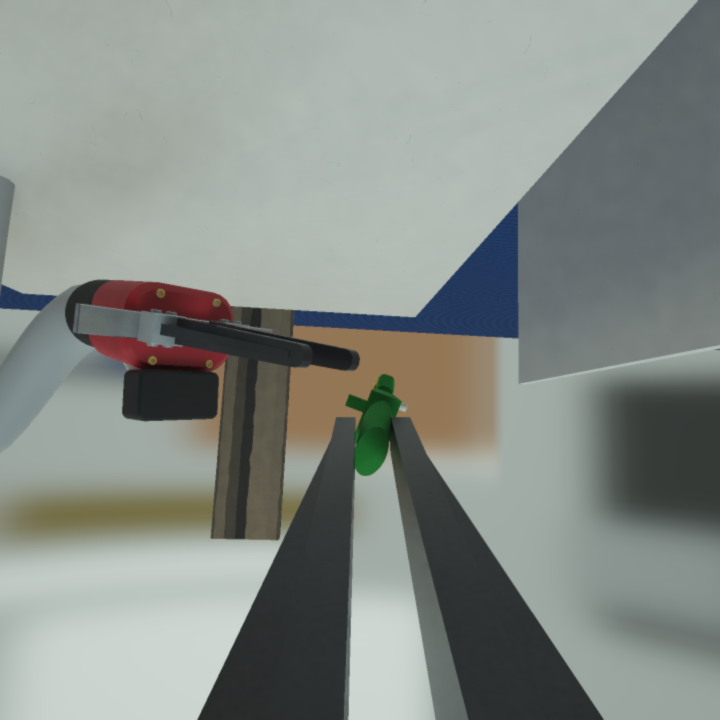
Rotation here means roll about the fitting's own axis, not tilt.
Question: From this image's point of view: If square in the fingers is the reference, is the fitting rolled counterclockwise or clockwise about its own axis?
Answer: Clockwise

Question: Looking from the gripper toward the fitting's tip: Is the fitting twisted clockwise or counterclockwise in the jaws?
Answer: Clockwise

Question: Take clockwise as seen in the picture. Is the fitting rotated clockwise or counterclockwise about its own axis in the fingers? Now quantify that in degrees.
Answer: Clockwise, 20 deg

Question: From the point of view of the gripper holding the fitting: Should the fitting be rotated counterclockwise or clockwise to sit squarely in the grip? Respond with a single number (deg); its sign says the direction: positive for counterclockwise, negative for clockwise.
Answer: 20
